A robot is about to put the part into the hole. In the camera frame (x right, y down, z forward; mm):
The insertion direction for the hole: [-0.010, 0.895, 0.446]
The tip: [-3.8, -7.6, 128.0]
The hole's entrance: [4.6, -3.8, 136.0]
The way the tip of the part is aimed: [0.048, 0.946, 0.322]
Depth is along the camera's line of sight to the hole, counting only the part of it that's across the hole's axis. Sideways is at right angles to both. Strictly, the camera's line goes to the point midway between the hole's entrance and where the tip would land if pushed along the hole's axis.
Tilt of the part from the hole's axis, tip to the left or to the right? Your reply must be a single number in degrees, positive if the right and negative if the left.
+3.4
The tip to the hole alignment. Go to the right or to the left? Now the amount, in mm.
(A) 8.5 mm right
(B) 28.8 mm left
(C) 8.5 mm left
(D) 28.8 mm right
A
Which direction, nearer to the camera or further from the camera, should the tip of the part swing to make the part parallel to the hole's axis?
Further
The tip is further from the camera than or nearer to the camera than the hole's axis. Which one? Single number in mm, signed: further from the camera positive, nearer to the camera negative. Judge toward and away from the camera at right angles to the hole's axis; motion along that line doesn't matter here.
-5.6
